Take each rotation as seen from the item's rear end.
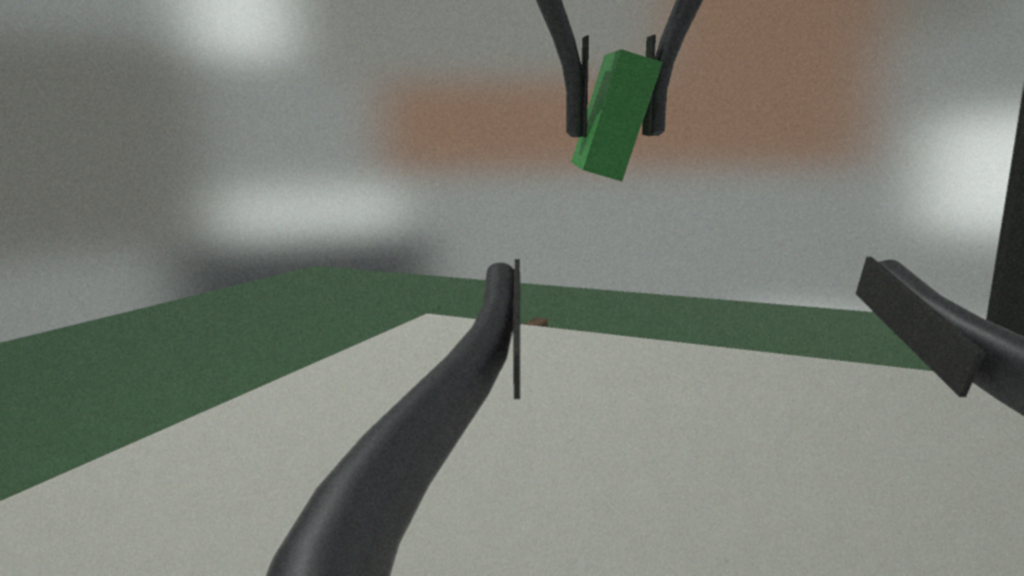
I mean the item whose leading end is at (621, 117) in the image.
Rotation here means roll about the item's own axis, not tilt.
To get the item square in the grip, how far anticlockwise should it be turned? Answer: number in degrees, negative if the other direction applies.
-17
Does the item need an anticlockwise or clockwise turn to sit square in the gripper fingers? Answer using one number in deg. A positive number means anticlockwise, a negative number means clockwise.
-17
